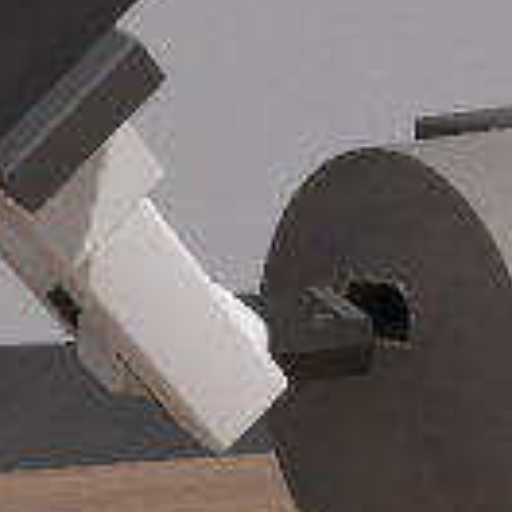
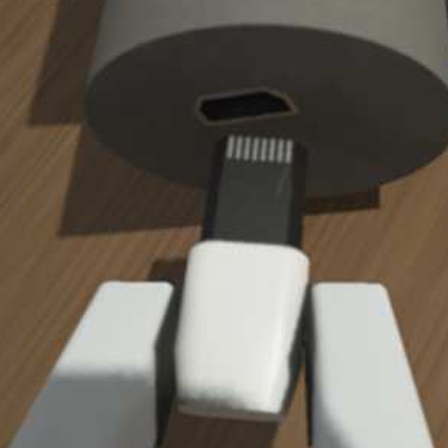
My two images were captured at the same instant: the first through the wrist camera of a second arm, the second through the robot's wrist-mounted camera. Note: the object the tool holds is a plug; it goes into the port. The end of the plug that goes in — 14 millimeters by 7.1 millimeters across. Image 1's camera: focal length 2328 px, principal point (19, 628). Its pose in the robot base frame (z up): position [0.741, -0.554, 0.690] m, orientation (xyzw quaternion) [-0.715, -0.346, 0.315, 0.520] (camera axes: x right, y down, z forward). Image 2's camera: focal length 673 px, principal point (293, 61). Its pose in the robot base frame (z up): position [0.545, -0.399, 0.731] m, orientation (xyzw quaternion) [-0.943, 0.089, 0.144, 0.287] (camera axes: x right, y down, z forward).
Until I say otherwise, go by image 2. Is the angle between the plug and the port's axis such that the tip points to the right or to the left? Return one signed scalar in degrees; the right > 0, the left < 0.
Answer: 3

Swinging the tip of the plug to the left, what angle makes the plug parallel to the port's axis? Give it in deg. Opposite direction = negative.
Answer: 3

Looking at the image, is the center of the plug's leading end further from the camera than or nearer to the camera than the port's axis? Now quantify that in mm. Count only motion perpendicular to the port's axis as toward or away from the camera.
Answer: Nearer, 0.6 mm

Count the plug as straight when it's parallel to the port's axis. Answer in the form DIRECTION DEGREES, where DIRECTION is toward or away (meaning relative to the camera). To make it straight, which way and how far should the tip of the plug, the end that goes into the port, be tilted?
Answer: toward 3

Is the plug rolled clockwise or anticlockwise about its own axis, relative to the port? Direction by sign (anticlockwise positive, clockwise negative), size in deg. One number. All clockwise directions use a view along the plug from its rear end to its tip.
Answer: -20

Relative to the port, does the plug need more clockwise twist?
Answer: No.
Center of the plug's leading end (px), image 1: (346, 326)
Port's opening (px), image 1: (375, 310)
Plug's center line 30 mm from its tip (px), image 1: (144, 344)
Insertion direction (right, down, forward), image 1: [0.88, -0.20, 0.43]
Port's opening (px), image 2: (242, 106)
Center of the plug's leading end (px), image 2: (261, 147)
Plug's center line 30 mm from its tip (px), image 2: (238, 359)
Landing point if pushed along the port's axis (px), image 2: (263, 106)
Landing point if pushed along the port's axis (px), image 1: (390, 318)
